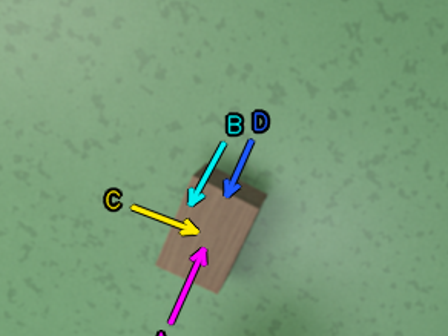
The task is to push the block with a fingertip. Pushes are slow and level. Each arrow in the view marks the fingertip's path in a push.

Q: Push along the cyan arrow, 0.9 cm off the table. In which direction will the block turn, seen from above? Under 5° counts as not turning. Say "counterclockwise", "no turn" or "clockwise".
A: counterclockwise
